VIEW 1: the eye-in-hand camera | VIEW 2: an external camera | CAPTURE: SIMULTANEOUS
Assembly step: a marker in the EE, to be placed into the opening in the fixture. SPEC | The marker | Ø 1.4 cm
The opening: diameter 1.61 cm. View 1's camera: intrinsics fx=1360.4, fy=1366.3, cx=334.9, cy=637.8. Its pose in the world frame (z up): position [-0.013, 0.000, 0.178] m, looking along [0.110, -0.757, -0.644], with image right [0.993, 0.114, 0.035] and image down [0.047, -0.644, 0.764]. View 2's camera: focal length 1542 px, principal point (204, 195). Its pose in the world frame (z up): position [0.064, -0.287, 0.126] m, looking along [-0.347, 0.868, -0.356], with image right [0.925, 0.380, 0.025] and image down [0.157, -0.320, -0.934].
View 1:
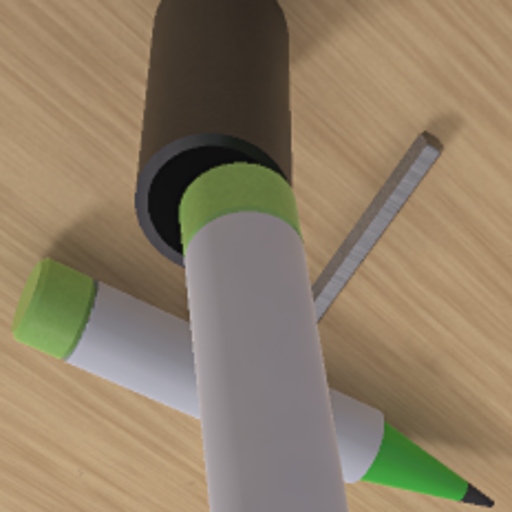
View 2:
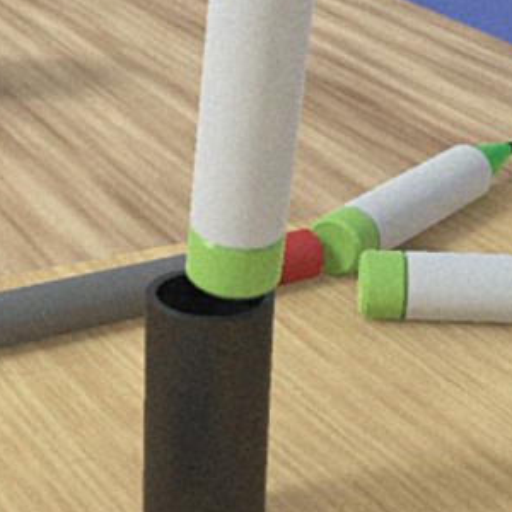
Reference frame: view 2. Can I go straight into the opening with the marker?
No. Swing the marker's back end 3 degrees to the left and 9 degrees further from the camera, pivoting on its leading end. Shift the marker 0.33 cm to the left and 0.08 cm nearer to the camera. Then push it straight in.
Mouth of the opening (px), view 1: (214, 206)
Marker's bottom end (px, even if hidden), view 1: (237, 206)
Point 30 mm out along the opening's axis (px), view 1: (208, 364)
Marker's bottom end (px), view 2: (232, 276)
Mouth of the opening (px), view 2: (210, 293)
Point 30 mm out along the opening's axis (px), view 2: (215, 99)
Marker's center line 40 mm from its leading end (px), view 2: (258, 27)
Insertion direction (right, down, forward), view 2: [-0.02, 0.93, 0.36]
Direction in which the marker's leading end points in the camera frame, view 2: [-0.08, 0.86, 0.50]
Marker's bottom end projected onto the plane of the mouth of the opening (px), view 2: (232, 292)
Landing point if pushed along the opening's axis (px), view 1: (238, 194)
